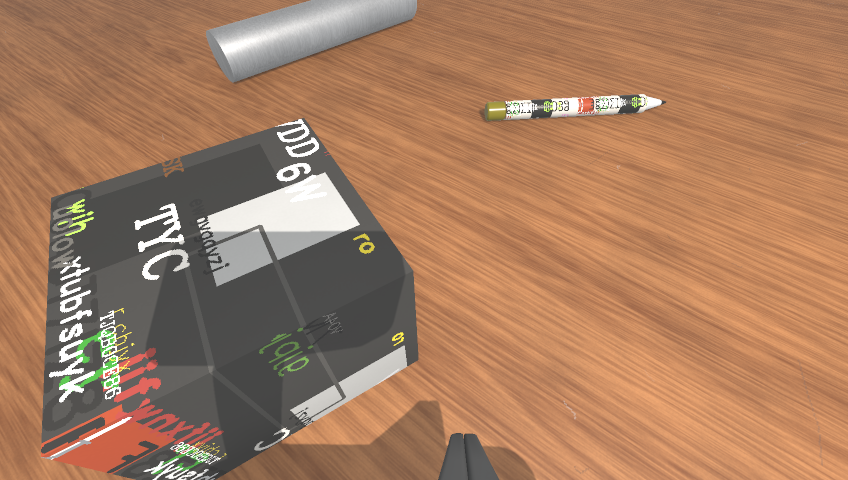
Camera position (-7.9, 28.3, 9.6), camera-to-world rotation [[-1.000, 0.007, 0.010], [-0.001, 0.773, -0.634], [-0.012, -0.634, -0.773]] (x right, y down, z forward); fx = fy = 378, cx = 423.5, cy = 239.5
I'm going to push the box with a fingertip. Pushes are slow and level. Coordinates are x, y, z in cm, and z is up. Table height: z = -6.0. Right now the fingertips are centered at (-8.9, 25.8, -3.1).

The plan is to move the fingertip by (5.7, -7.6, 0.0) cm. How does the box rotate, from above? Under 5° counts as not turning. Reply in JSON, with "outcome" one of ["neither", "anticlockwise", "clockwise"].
{"outcome": "anticlockwise"}

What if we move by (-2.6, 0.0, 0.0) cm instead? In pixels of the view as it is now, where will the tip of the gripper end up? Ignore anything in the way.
(549, 440)

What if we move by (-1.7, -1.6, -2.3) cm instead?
(502, 406)

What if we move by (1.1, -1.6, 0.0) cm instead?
(425, 385)

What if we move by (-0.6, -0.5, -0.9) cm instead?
(479, 428)

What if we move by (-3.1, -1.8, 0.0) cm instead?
(554, 379)

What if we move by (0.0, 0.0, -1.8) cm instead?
(459, 452)

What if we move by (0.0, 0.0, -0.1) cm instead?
(463, 441)
